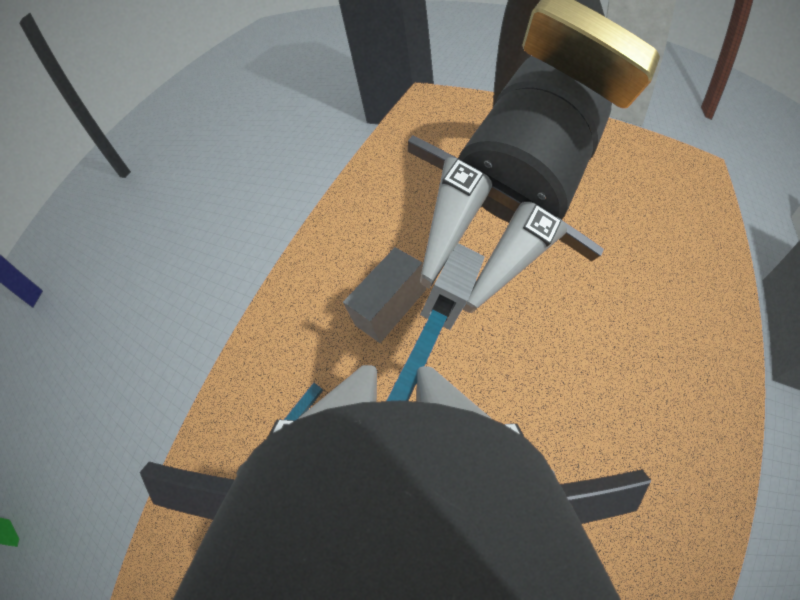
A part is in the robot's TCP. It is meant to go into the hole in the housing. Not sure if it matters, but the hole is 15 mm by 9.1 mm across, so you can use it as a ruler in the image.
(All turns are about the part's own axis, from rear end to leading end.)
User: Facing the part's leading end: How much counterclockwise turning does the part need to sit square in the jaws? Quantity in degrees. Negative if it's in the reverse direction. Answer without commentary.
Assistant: -15
